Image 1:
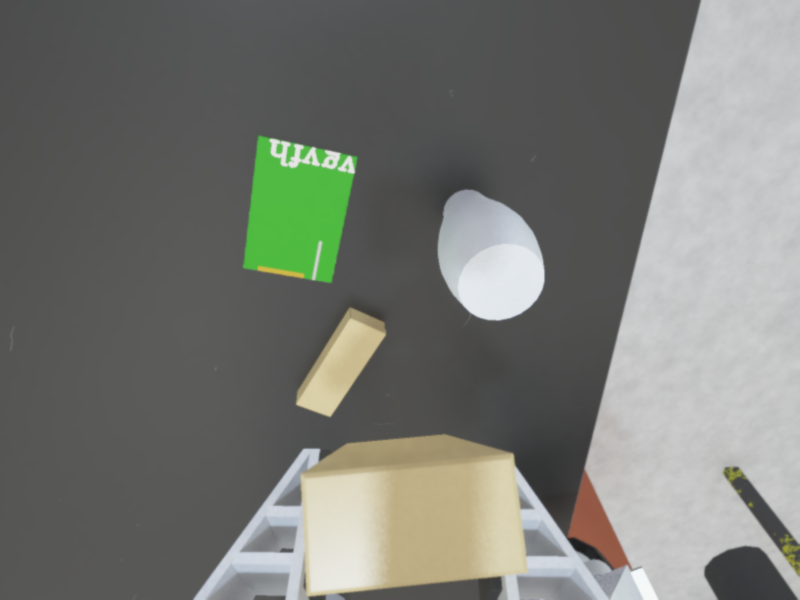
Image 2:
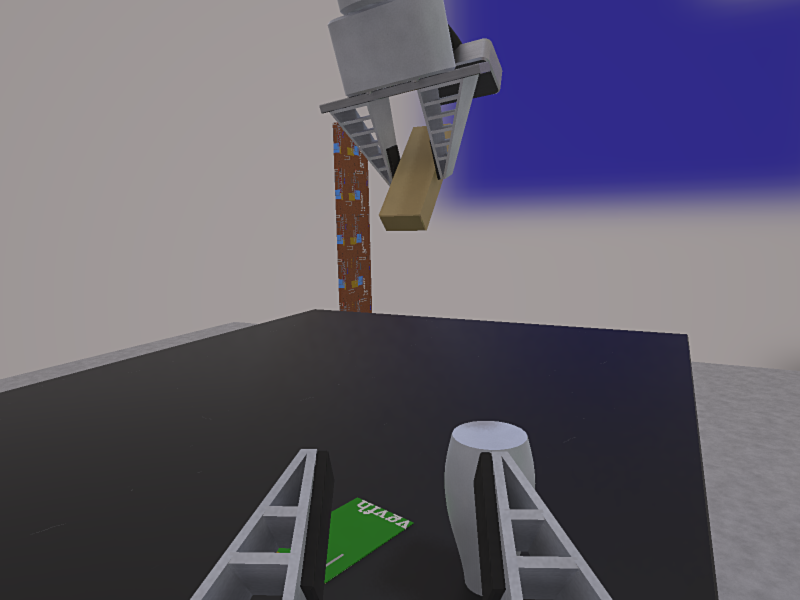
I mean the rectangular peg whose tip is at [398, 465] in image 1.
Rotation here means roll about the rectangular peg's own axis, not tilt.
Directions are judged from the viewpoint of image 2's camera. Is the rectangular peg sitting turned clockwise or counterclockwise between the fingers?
Clockwise
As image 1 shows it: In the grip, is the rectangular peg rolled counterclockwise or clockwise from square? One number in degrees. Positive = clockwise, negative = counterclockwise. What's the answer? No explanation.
-6
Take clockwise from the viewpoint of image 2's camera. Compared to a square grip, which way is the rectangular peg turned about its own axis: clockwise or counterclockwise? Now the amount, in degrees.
Clockwise, 6°
